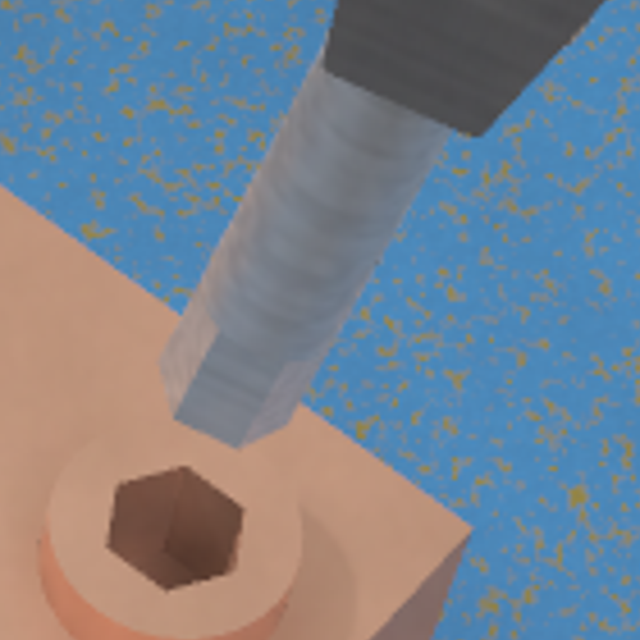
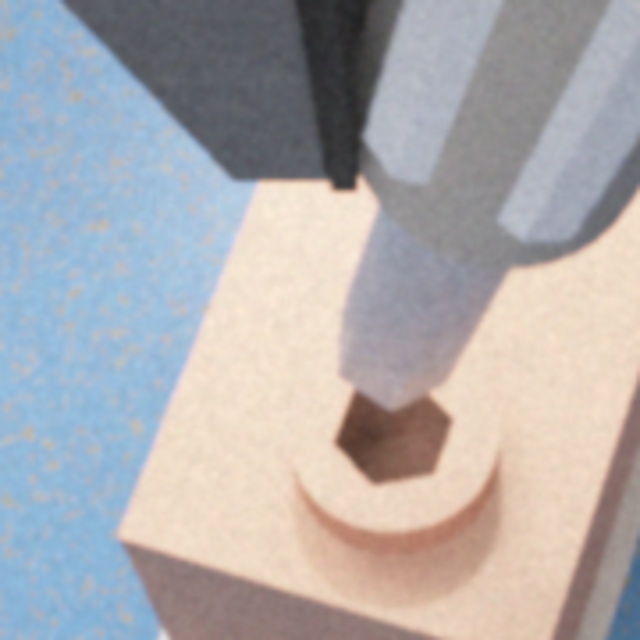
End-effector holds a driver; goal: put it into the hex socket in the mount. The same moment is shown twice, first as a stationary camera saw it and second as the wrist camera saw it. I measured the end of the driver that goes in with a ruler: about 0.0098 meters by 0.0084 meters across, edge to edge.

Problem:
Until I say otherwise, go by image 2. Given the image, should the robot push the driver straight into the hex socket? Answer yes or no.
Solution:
No. Tilt the driver's back end 10° to the left and 9° away from the viewer, pivoting on its tip. Twist it 18° clockwise, as seen from its back end. Shift the driver 0.5 mm to the left and 0.6 mm away from the viewer. Then guide it straight in.
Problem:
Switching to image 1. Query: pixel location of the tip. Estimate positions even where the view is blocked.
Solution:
(219, 398)
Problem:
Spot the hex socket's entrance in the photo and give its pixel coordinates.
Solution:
(175, 528)
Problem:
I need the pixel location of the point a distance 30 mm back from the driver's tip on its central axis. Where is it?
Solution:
(380, 101)
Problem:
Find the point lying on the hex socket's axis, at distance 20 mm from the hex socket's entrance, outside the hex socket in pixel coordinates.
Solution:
(217, 372)
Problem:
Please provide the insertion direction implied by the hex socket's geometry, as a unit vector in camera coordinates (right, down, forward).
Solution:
[-0.10, 0.51, 0.85]
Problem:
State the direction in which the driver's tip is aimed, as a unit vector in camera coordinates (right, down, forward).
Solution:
[-0.29, 0.59, 0.75]
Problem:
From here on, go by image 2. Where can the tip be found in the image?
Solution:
(391, 352)
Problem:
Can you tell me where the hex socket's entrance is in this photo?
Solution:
(393, 431)
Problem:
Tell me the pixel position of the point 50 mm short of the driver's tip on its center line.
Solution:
(522, 70)
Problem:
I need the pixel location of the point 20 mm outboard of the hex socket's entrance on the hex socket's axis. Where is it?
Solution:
(381, 324)
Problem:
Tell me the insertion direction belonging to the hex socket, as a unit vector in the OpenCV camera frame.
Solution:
[0.00, 0.30, 0.96]
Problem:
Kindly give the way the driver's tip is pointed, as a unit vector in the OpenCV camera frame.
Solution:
[-0.19, 0.16, 0.97]
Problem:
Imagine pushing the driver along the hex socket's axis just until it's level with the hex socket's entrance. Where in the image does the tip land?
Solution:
(400, 437)
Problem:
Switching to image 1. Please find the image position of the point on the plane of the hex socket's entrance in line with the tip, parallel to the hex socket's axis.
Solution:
(185, 523)
